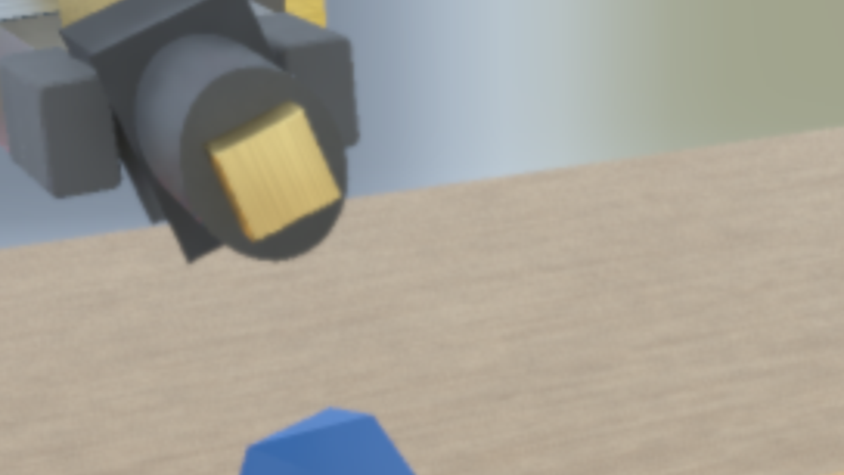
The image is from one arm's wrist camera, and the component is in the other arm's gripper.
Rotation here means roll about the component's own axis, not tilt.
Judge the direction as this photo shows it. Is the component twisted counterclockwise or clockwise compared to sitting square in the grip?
Counterclockwise
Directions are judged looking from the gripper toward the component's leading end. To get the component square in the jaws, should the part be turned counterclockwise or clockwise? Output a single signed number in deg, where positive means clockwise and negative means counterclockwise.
-18
